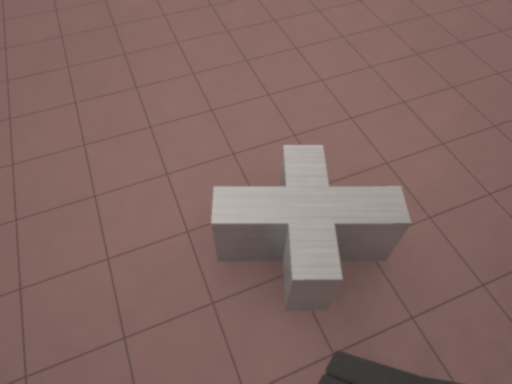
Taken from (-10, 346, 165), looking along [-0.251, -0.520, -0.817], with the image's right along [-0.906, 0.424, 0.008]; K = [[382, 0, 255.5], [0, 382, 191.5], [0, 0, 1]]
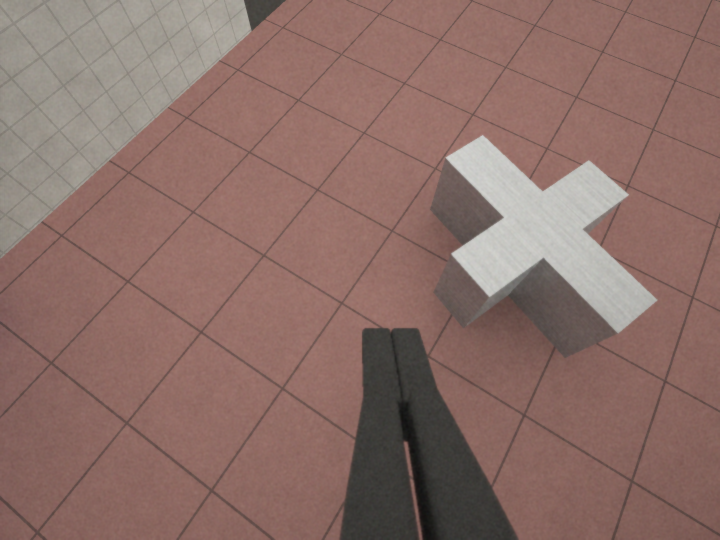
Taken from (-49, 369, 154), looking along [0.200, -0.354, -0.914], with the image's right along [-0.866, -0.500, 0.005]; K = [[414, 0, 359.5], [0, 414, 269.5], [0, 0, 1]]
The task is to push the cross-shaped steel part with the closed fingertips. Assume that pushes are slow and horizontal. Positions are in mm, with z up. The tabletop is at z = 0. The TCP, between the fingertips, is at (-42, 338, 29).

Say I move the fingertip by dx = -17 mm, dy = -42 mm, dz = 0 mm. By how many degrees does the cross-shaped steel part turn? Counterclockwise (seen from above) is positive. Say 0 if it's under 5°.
0
